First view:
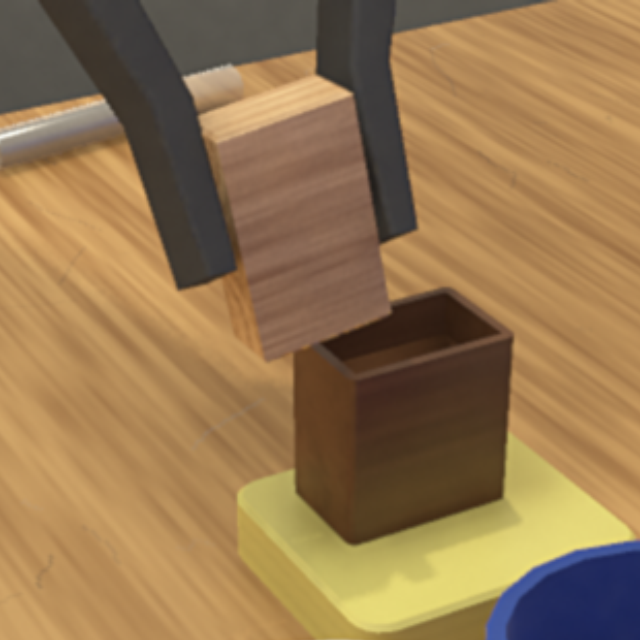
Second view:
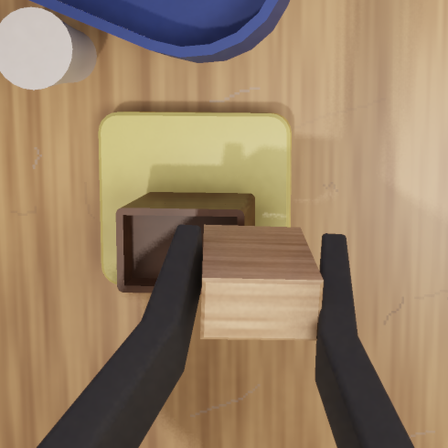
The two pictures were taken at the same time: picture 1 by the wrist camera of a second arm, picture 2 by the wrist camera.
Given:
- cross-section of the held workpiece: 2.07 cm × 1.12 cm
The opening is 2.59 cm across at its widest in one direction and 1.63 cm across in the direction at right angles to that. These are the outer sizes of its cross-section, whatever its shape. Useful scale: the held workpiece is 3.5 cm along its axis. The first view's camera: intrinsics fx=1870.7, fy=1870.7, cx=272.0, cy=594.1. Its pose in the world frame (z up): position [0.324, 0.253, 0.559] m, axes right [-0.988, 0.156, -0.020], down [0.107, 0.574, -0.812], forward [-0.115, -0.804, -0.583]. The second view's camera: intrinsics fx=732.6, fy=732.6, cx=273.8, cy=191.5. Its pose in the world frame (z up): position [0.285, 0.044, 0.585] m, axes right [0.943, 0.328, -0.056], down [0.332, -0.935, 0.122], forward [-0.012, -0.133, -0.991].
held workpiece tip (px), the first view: [313, 328]
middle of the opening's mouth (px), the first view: [402, 331]
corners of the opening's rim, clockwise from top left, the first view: [303, 329], [446, 291], [502, 333], [355, 374]
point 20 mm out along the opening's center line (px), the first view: [405, 210]
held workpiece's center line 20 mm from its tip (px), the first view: [287, 202]
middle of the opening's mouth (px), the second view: [180, 251]
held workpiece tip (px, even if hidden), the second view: [251, 249]
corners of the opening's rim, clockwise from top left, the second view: [122, 215], [237, 216], [236, 287], [124, 285]
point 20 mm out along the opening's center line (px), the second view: [161, 271]
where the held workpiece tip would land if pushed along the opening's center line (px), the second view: [253, 244]
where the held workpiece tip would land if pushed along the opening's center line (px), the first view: [313, 362]
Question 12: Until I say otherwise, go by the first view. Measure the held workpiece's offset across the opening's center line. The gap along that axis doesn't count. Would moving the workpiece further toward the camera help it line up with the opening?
No
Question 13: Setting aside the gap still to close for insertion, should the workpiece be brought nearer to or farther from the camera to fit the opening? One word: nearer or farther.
farther
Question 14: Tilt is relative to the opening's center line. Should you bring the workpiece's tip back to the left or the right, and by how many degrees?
The left, 10°
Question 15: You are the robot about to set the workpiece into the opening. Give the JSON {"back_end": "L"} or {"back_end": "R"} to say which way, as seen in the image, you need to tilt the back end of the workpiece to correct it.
{"back_end": "R"}
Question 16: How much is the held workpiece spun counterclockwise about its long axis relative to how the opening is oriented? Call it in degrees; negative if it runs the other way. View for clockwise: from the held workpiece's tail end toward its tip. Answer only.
-3
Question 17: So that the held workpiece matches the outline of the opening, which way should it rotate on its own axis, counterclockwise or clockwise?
counterclockwise
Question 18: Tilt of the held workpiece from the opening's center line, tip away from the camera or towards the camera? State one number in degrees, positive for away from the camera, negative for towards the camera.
-1
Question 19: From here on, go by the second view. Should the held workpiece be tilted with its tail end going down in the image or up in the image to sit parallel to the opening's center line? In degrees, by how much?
6° up
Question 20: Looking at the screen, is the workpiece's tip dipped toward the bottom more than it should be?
No
